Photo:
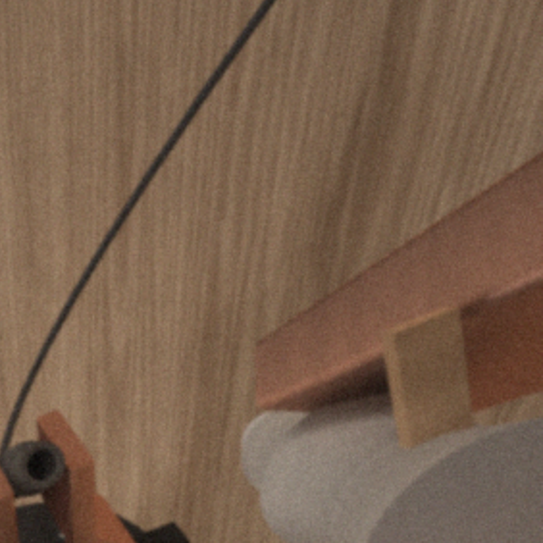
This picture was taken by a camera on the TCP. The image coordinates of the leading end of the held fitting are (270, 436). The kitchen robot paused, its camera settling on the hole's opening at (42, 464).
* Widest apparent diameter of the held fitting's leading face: 64 px
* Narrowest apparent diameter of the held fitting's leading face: 47 px
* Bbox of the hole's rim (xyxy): [27, 449, 57, 480]
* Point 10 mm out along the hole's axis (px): (57, 460)
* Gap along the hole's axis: 56.5 mm
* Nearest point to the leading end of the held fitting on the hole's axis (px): (184, 419)
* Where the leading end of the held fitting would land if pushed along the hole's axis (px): (88, 473)

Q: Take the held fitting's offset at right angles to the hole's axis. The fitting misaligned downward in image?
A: Yes

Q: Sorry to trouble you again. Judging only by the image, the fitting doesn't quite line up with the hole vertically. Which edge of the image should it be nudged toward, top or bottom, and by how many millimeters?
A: Top, 4.1 mm

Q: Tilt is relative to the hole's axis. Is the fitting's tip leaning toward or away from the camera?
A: It's leaning away from the camera.

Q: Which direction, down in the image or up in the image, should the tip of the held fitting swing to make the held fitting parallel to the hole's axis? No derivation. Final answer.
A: Down

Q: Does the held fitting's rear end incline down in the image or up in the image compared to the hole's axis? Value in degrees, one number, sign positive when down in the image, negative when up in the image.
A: 10

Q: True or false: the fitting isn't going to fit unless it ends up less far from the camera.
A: True
